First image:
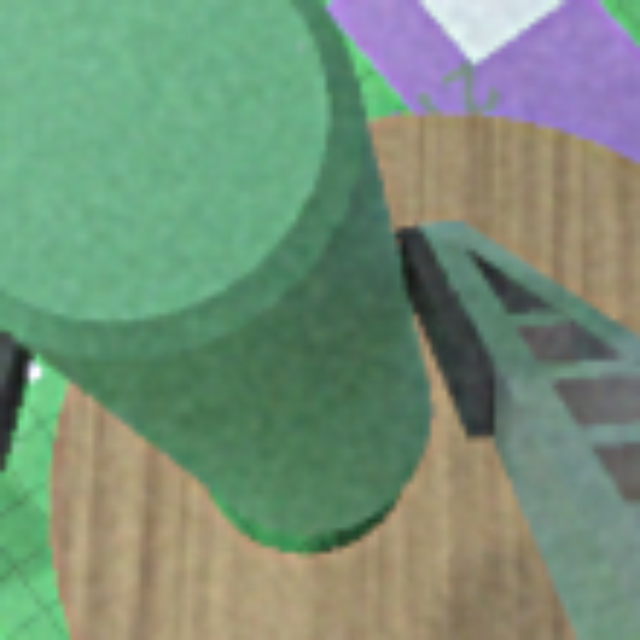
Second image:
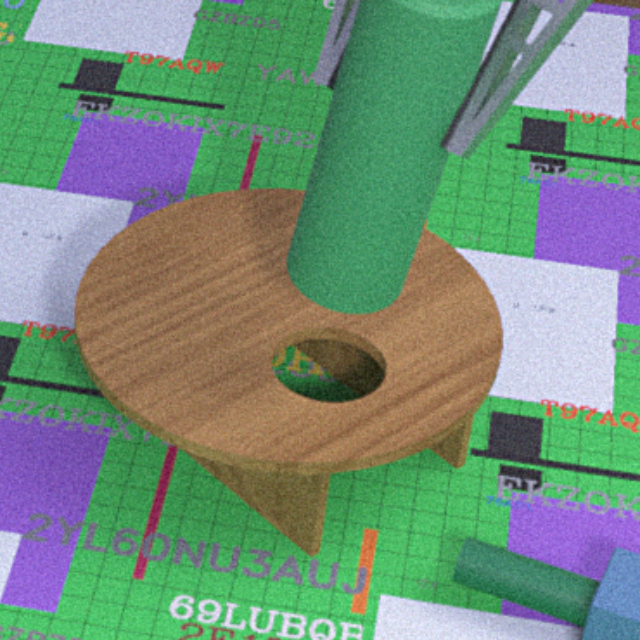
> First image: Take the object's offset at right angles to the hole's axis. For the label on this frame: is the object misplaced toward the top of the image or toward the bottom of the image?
Bottom
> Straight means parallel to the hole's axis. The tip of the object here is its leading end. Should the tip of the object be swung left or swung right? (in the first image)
It should be swung left.
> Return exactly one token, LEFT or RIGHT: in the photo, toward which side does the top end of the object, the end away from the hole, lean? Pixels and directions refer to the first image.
LEFT
